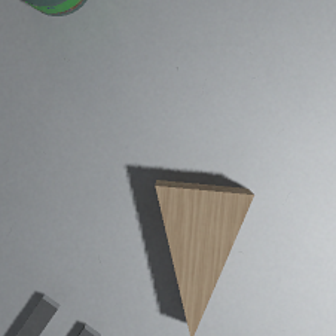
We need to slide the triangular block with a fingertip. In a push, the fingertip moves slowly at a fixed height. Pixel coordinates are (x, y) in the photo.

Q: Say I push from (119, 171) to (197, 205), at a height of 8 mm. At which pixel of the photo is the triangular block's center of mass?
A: (199, 235)

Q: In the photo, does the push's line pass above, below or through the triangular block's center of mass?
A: Above it

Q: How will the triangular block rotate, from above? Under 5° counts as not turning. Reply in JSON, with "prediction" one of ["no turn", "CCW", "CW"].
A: {"prediction": "CW"}
